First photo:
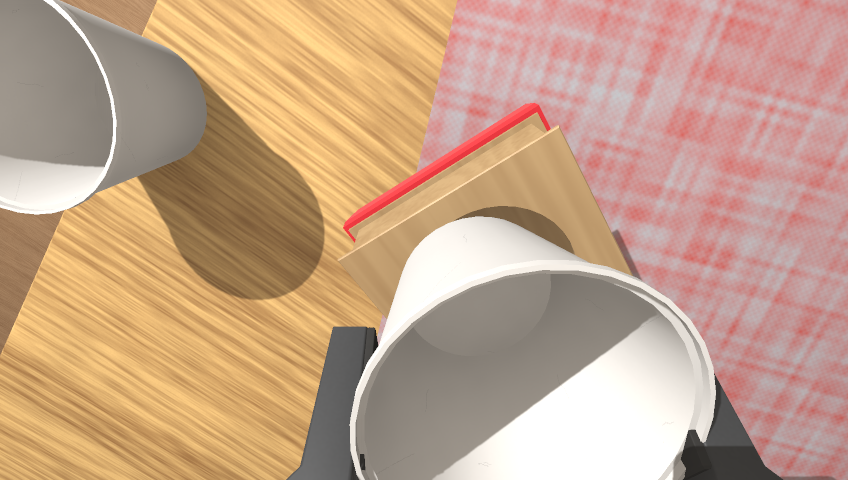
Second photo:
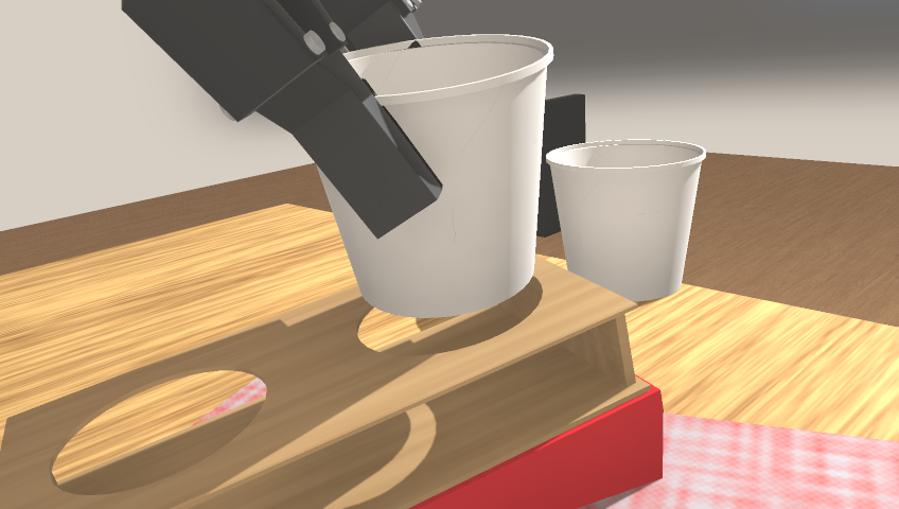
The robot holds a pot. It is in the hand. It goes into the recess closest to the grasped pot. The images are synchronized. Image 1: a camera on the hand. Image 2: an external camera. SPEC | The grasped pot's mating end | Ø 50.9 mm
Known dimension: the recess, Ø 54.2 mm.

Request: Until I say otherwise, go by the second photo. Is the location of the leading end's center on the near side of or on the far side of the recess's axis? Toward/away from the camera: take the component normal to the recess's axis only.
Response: far side
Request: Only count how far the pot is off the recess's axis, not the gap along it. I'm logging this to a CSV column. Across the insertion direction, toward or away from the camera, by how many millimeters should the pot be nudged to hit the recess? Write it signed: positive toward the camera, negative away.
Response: 7.7
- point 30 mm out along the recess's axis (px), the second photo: (424, 208)
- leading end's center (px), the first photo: (476, 290)
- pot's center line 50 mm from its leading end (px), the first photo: (518, 393)
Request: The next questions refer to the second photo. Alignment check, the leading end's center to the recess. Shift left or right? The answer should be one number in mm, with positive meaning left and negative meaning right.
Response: +1.7
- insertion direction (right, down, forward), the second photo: [0.22, 0.91, 0.35]
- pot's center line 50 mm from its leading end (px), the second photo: (423, 105)
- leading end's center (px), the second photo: (446, 273)
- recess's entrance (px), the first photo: (497, 279)
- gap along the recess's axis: 6.7 mm
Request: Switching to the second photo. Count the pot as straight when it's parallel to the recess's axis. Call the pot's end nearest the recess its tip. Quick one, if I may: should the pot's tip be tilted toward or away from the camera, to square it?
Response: Toward
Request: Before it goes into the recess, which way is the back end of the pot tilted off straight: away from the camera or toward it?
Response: The back end is tilted 4° toward the camera.
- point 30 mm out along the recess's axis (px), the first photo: (515, 335)
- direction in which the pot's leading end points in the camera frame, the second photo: [0.12, 0.90, 0.42]
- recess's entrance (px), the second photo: (448, 306)
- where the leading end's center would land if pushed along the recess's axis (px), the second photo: (451, 294)
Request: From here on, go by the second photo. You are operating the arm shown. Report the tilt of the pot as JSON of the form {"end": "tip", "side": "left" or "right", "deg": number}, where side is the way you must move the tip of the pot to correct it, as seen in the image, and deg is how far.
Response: {"end": "tip", "side": "right", "deg": 5}
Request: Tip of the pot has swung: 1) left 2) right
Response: 1
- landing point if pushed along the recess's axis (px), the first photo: (474, 280)
